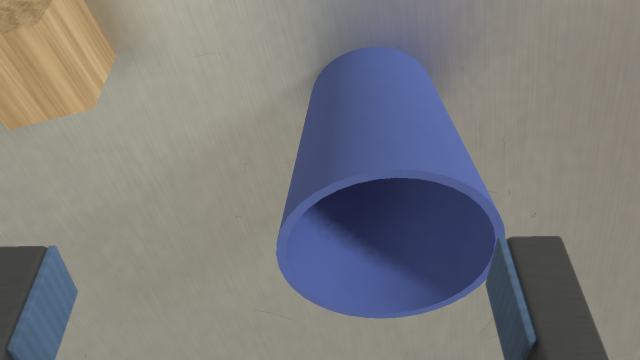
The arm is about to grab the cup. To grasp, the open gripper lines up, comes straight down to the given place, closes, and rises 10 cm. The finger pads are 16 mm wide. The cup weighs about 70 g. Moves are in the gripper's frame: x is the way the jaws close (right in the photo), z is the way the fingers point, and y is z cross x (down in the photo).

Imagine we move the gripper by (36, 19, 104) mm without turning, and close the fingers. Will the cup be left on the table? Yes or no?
Yes

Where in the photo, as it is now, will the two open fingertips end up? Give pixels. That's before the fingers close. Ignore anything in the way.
(269, 67) and (520, 62)

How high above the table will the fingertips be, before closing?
48 mm
